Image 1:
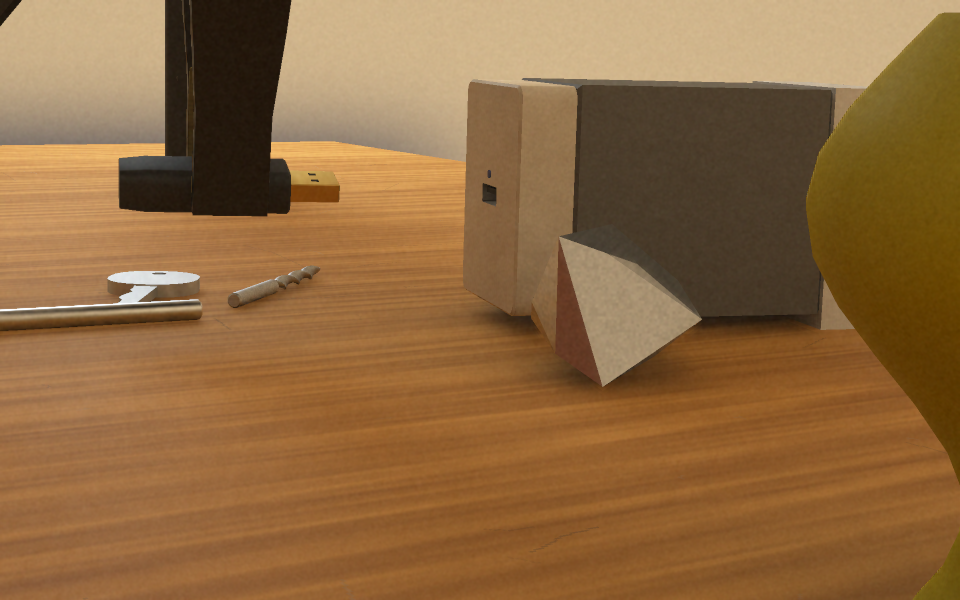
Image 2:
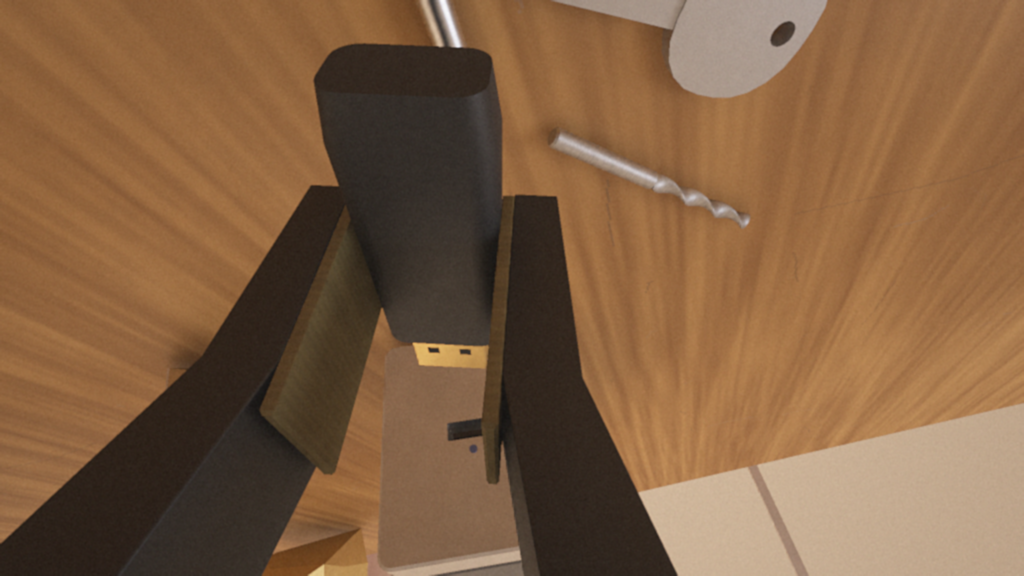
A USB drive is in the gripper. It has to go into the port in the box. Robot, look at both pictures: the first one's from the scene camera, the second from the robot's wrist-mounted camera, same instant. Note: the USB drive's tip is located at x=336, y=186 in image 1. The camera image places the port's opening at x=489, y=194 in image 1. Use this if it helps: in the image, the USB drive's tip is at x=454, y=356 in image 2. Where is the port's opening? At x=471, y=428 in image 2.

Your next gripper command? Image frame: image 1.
Tilt the USB drive's back end 3.1° to the near side, pivoting on its tip. Roll it 11.0° counterclockwise, as seen from its back end. Shift the USB drive 1.9 mm toward the bottom of the picture and 0.8 mm to the near side. Then push it straight in.

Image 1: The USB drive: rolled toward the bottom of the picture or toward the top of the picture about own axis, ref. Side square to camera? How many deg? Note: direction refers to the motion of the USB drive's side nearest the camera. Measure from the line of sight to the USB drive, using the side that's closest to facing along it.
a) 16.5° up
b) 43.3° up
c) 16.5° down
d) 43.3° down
c

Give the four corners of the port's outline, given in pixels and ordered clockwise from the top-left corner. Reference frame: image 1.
x=482, y=182, x=496, y=187, x=496, y=206, x=482, y=201

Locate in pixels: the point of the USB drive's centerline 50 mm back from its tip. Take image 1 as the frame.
x=126, y=183

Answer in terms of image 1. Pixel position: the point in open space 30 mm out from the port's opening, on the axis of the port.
x=372, y=194

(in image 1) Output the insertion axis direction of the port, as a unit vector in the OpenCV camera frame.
[0.96, -0.02, 0.28]

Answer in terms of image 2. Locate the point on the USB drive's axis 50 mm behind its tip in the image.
x=409, y=87

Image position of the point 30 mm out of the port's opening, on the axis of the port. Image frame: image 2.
x=455, y=371

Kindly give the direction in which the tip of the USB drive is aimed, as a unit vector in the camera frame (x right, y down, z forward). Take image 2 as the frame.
[-0.02, 0.62, 0.78]

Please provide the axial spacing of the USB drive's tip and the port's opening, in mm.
38.7 mm

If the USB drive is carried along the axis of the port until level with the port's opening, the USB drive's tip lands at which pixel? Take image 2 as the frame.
x=476, y=434

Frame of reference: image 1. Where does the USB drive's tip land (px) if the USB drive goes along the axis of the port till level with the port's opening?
x=488, y=187
